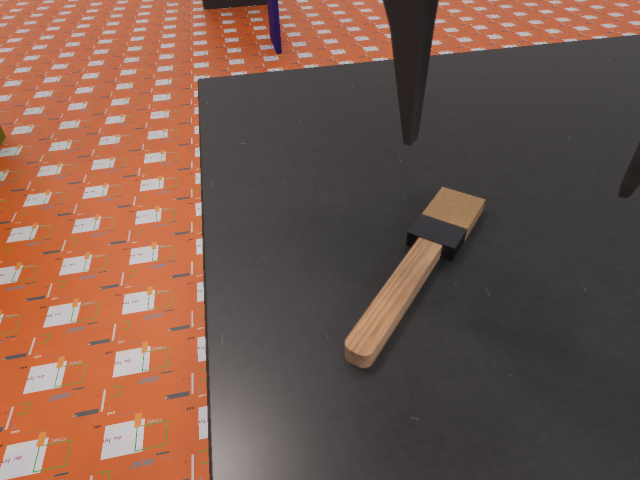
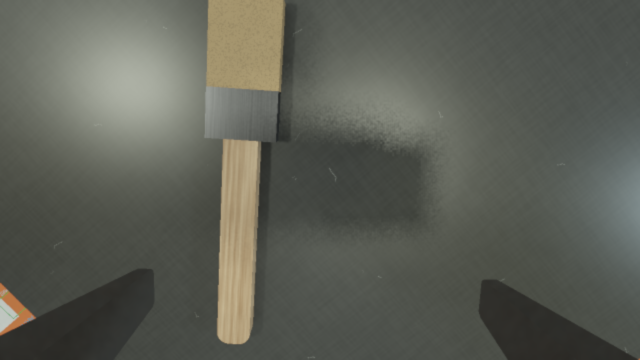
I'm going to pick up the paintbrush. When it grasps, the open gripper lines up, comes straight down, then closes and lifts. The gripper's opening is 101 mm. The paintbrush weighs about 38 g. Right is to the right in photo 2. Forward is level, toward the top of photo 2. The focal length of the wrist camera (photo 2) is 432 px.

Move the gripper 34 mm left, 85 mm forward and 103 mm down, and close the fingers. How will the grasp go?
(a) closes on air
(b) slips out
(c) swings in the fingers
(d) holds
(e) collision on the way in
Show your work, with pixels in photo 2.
Open fingertips: (154, 47) and (350, 53)
Their height above the table: 6 mm
Way in: clear.
The fingers overlap it by 6 mm from their tips.
Width at the pads: 37 mm
Once gripped, the pads press on it head-on.
Weight: about 38 g
Center of mass: (242, 151), 52 mm horizontally from the middle of where it's gripped
The pads can hold that.
Answer: d

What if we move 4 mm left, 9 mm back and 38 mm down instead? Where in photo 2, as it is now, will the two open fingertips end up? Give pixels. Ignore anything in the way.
(182, 269) and (435, 277)

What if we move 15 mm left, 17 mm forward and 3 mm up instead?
(94, 235) and (435, 246)

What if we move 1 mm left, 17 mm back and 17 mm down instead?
(173, 311) and (458, 320)

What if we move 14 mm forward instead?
(151, 243) and (482, 253)

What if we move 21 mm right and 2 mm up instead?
(219, 288) and (549, 298)

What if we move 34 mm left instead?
(44, 285) and (369, 296)

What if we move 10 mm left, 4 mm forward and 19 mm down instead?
(144, 253) and (431, 262)
